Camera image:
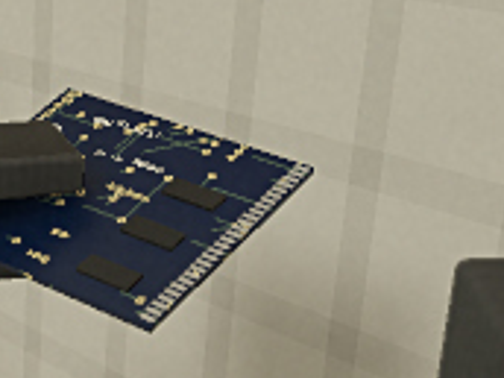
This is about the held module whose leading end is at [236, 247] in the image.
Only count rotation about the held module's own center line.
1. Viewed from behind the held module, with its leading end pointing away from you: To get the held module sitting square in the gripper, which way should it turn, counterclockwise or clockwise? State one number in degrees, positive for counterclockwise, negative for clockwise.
+20
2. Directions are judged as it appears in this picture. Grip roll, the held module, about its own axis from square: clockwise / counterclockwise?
Counterclockwise
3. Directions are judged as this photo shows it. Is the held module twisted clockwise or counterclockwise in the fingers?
Counterclockwise
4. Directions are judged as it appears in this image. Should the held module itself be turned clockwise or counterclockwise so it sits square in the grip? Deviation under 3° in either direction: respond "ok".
Clockwise
